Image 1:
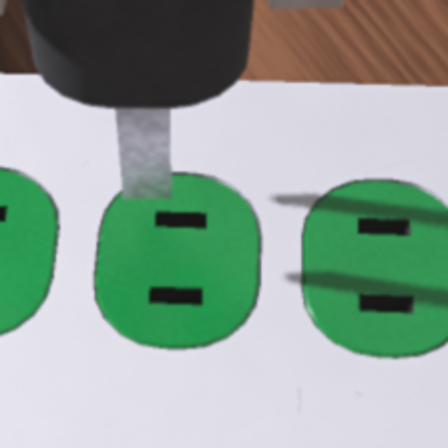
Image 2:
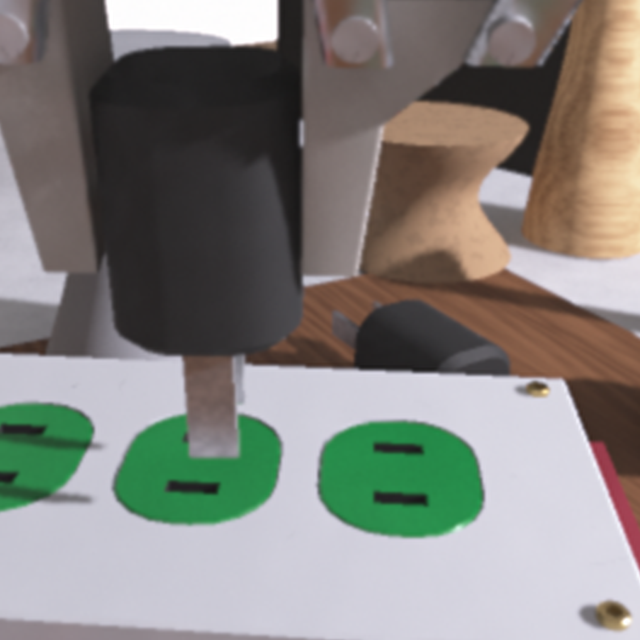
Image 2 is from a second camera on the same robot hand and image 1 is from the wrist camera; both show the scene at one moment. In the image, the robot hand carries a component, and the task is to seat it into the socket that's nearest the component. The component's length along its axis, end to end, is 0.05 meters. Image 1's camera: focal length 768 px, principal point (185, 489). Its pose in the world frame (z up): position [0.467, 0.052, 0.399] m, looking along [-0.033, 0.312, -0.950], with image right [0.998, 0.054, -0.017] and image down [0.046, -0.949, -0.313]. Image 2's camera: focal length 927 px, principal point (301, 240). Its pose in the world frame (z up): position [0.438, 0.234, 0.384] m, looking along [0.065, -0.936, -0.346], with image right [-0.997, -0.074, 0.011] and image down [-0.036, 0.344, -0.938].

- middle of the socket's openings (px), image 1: (178, 257)
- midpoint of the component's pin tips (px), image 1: (147, 158)
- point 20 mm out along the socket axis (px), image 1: (174, 156)
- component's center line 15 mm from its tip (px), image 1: (143, 58)
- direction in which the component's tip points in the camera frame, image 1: [-0.01, 0.36, 0.93]
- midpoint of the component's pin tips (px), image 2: (219, 427)
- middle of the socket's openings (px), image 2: (200, 461)
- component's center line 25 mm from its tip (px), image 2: (209, 261)
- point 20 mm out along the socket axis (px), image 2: (196, 340)
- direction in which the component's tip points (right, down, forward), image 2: [0.02, 0.92, 0.39]
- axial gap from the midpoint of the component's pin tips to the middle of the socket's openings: 10.8 mm
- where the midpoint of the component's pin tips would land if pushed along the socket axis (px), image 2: (220, 494)
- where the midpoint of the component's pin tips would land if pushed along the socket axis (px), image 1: (152, 211)

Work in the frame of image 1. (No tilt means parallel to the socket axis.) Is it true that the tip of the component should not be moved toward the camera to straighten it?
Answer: Yes

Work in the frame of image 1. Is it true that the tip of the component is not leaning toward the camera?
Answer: No

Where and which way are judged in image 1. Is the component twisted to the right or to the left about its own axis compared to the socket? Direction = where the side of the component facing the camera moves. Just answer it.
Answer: right

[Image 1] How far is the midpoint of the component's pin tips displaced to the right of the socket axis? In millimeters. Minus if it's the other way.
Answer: -3.3

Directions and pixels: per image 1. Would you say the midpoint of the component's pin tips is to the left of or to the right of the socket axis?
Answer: left

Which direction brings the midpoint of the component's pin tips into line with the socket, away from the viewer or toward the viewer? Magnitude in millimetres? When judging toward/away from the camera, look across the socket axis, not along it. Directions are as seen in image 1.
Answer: 8.1 mm toward

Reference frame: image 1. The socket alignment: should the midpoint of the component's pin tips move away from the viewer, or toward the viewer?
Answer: toward

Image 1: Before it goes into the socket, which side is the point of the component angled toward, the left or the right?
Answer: It's angled toward the left.

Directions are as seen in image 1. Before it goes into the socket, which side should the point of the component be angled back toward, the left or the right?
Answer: It should be angled back toward the right.
